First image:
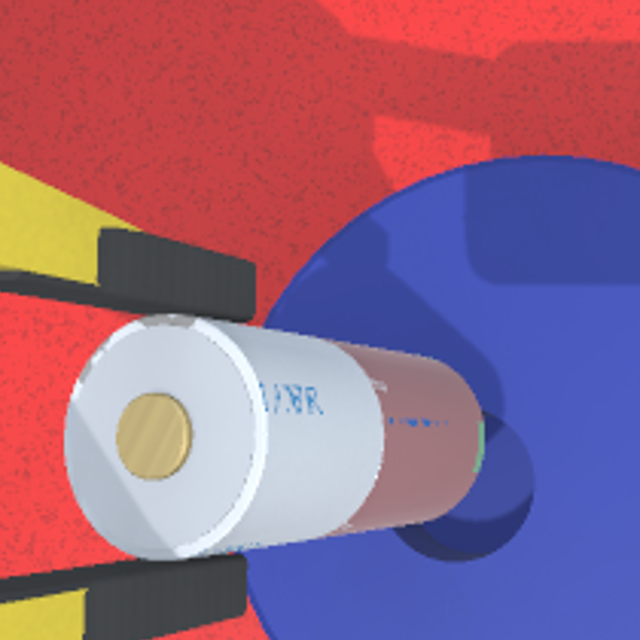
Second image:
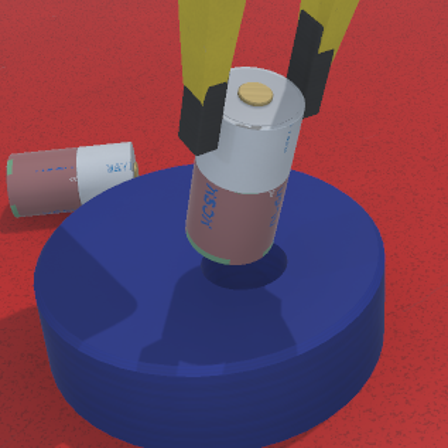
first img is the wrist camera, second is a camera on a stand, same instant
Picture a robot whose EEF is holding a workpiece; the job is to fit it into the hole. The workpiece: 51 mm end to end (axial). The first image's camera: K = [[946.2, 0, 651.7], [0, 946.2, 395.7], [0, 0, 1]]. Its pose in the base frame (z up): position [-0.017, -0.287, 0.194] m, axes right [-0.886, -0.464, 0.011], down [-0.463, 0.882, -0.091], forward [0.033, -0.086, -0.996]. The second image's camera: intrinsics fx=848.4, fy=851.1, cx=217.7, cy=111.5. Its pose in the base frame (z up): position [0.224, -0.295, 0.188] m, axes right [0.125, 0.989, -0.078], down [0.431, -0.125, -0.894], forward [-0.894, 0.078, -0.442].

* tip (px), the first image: (409, 439)
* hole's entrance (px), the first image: (457, 483)
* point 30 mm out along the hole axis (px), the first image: (415, 484)
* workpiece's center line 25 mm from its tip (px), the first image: (308, 437)
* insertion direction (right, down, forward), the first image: [-0.01, 0.09, 1.00]
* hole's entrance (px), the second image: (244, 262)
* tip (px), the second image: (229, 231)
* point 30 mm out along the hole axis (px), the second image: (237, 178)
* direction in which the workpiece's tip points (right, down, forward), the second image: [-0.12, 0.77, 0.62]
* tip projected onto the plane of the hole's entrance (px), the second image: (233, 278)
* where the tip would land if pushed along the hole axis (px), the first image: (433, 443)
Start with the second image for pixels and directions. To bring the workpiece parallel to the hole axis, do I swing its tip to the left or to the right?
right
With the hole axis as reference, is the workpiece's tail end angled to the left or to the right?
right
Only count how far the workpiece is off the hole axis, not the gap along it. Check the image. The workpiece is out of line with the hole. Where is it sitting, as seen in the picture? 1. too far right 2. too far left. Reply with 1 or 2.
2
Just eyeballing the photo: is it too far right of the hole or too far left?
It's too far left.
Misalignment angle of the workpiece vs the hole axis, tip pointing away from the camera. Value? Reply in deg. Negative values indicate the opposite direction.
13
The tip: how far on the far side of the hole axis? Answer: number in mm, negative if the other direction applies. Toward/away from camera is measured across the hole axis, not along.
-7.3
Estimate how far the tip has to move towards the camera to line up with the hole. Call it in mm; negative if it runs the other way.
-7.3
